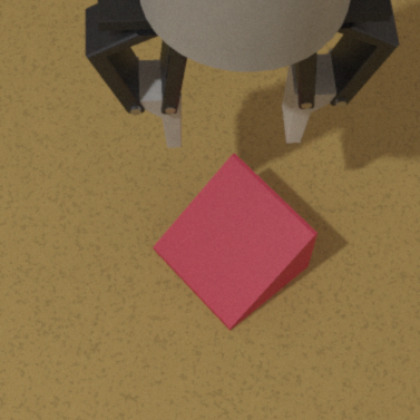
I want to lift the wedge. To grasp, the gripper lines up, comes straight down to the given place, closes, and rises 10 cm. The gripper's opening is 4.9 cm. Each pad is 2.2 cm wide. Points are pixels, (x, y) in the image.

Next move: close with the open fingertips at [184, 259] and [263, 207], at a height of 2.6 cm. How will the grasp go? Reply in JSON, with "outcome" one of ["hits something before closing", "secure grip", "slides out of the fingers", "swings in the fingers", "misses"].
{"outcome": "hits something before closing"}
